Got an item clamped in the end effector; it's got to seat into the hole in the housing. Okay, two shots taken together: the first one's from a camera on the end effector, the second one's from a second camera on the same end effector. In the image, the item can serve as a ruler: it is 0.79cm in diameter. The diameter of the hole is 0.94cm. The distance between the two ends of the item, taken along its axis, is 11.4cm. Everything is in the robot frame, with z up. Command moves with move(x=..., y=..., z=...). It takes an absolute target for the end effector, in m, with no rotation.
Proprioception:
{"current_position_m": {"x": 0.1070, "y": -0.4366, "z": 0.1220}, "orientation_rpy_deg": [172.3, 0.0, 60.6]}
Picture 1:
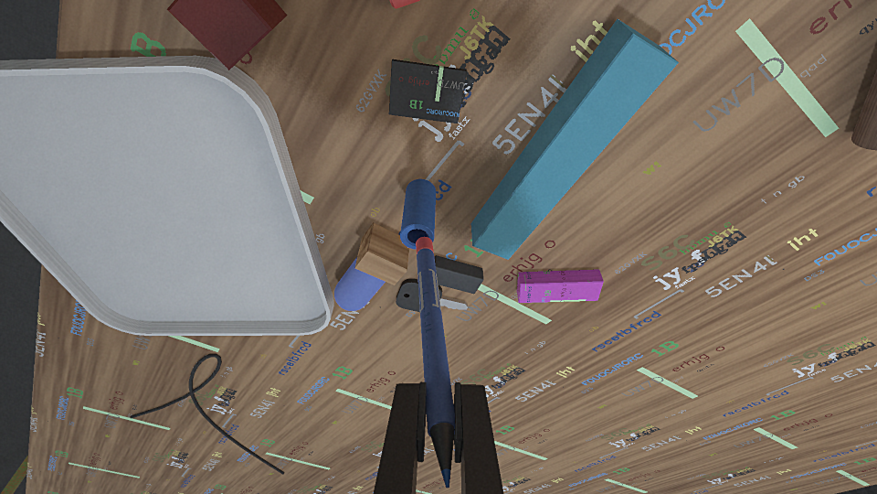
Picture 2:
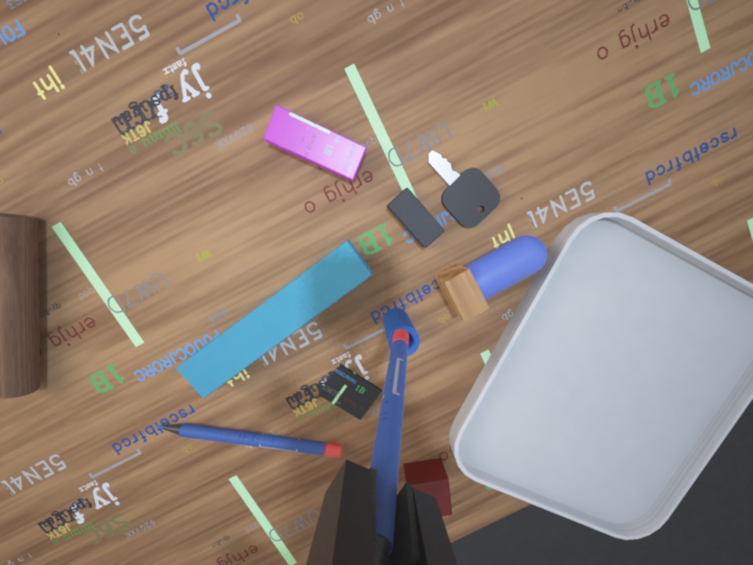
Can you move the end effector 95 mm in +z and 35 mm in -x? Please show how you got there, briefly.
Now at {"x": 0.1070, "y": -0.4366, "z": 0.1220}
Move by {"x": -0.0350, "y": 0.0000, "z": 0.0950}
x: 0.1070 - 0.0350 = 0.0720
y: -0.4366 + 0.0000 = -0.4366
z: 0.1220 + 0.0950 = 0.2170
Answer: move(x=0.0720, y=-0.4366, z=0.2170)
